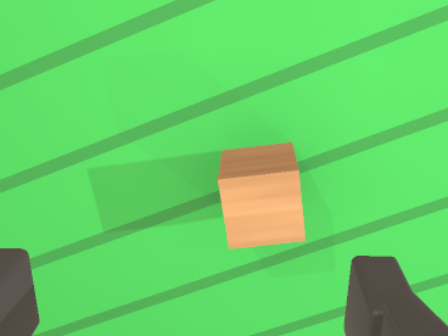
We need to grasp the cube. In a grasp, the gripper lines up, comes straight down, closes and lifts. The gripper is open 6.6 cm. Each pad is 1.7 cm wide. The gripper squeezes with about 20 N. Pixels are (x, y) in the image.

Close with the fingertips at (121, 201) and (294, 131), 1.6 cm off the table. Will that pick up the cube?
No
